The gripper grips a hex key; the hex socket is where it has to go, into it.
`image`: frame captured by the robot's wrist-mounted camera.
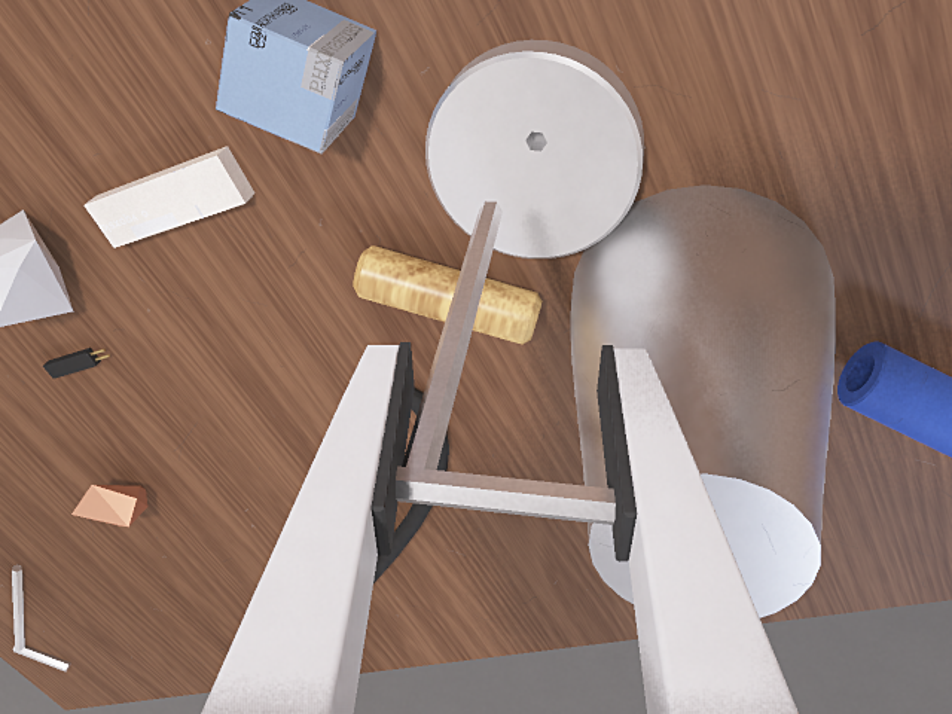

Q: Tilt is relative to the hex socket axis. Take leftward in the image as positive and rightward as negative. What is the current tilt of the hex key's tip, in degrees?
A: 4°

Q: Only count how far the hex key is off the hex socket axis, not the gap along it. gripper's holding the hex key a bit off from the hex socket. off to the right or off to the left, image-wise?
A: to the left

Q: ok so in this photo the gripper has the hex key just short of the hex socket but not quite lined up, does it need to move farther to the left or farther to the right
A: farther to the right

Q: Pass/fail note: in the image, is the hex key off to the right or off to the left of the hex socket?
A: Off to the left
